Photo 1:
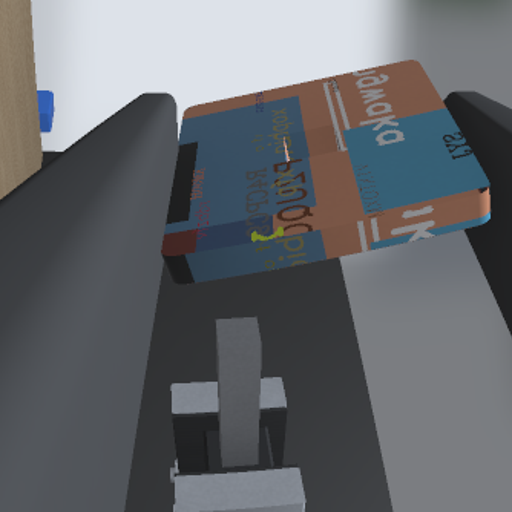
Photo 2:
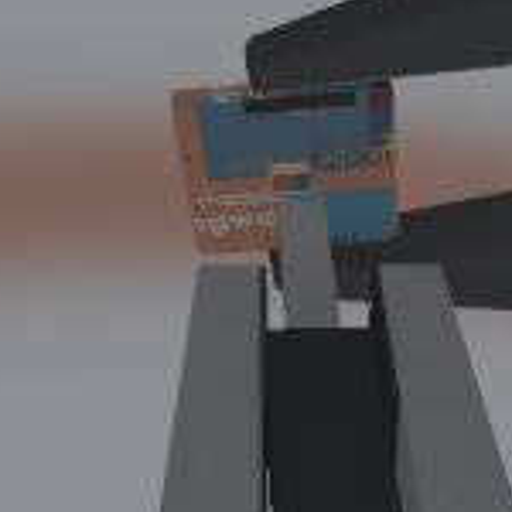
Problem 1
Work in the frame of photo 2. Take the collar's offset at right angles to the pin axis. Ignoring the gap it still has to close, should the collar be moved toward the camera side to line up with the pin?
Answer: Yes
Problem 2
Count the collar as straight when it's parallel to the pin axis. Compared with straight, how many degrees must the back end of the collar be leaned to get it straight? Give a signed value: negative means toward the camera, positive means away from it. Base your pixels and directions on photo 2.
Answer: +13°
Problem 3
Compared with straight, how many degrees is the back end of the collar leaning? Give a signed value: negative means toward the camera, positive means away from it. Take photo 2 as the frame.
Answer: -13°
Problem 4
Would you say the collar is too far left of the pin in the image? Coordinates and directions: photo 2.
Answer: Yes
